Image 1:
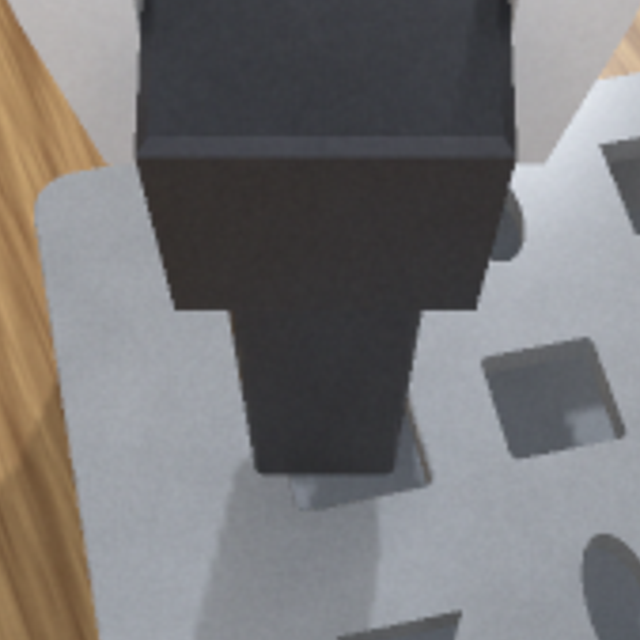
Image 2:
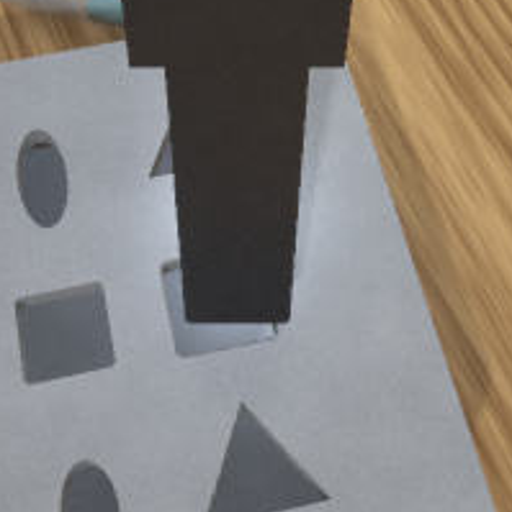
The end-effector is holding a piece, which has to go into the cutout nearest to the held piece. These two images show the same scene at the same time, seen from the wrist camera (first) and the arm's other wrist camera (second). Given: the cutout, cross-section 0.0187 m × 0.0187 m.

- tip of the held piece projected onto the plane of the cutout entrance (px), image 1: [324, 439]
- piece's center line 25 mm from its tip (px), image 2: [237, 200]
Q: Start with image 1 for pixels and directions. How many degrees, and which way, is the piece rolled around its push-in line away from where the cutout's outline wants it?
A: 12.7° clockwise.
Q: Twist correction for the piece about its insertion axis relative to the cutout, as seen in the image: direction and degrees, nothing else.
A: counterclockwise 12.7°
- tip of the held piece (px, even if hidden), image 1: [324, 409]
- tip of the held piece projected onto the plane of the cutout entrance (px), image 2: [237, 297]
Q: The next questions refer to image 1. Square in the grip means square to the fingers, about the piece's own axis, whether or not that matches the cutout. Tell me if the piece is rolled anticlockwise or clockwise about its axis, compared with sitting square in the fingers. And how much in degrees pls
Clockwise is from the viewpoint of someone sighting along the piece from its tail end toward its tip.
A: 0.0 deg
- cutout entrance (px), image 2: [218, 298]
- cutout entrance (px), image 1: [350, 437]
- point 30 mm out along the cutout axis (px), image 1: [354, 322]
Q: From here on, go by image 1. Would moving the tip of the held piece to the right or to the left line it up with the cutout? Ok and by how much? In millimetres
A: 4 mm right
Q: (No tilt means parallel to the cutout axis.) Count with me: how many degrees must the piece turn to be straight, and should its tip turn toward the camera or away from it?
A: 11.1 degrees, toward the camera.
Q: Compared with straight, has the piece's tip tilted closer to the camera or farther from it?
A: Farther from the camera.
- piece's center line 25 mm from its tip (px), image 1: [324, 345]
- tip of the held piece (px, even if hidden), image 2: [237, 281]
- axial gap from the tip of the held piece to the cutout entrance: 9 mm
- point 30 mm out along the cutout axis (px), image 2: [215, 237]
